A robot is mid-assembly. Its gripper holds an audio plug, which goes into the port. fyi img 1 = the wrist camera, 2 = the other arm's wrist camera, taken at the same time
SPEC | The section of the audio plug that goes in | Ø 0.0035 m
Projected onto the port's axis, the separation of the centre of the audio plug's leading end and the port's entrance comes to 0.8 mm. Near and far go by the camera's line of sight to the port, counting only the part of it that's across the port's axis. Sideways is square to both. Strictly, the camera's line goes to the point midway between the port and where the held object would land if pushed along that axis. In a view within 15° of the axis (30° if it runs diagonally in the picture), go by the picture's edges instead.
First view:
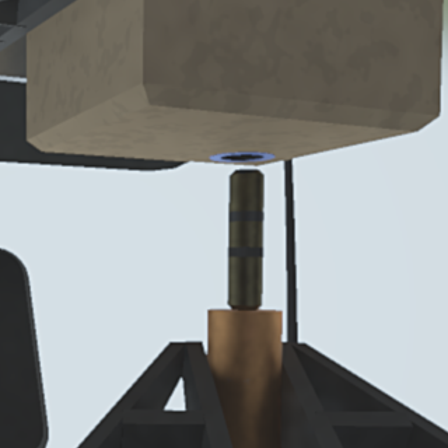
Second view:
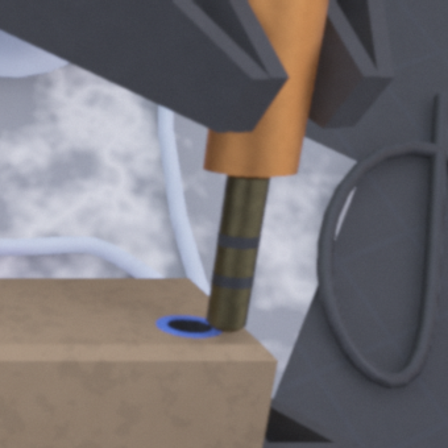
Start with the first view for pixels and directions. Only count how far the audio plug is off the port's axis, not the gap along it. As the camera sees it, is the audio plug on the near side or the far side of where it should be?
the far side

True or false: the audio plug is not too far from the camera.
False

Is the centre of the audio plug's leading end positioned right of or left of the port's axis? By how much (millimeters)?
0 mm

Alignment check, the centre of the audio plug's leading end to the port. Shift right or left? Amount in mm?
0 mm
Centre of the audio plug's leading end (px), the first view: [246, 170]
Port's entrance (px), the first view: [242, 157]
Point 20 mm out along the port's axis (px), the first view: [238, 365]
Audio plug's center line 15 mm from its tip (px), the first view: [244, 320]
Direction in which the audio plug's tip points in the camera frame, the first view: [0.01, -1.00, -0.04]
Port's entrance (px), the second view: [189, 326]
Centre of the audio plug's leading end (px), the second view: [225, 327]
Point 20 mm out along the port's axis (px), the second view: [219, 102]
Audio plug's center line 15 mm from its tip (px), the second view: [251, 158]
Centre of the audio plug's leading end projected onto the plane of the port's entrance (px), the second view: [223, 336]
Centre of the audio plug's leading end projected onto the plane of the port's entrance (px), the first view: [246, 162]

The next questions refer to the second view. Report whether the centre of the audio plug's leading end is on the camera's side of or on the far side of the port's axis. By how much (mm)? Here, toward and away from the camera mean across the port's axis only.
2 mm to the camera's side

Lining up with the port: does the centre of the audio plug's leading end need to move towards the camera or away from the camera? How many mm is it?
2 mm away

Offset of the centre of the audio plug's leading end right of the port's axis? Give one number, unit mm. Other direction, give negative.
3

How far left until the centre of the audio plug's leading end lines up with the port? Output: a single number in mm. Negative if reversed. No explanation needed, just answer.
3
